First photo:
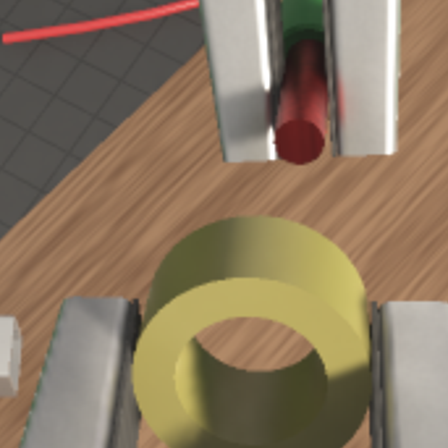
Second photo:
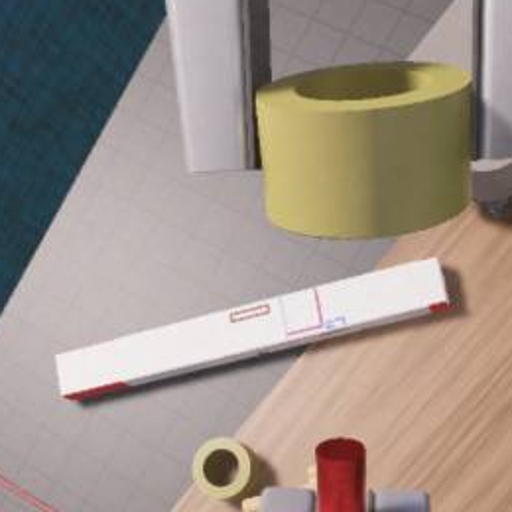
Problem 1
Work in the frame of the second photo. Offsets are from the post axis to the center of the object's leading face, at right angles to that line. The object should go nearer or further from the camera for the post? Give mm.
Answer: Nearer, 5.1 mm.
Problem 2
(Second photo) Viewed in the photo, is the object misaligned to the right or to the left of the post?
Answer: Right
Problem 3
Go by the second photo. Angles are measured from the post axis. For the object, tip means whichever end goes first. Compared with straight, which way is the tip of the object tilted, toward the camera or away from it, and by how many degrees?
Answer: Away from the camera, 3.2°
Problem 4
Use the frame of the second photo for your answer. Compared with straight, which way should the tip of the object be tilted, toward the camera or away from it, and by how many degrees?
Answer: Toward the camera, 3.2°
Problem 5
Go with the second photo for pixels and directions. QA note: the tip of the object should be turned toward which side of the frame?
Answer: Left
